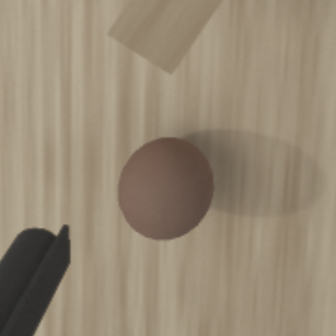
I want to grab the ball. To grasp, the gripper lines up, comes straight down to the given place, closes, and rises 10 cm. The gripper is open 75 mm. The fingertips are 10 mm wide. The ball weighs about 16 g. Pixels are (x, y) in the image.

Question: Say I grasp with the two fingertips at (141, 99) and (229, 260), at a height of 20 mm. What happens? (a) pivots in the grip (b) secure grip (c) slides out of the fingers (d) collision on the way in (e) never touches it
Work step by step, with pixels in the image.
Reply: Way in: clear.
The fingers overlap it by 17 mm from their tips.
Width at the pads: 35 mm
Once gripped, the pads press on it about 15° from head-on.
Weight: about 16 g
Center of mass: (166, 187), 9 mm horizontally from the middle of where it's gripped
The pads can hold that.
Answer: b
